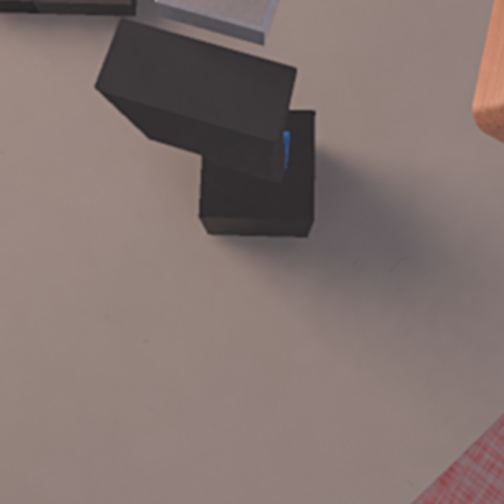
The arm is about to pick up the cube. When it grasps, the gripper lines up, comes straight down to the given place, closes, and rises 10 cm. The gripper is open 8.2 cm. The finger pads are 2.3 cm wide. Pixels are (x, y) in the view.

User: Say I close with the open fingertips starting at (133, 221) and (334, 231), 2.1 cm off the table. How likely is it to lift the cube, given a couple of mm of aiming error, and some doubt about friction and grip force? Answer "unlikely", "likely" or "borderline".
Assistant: likely
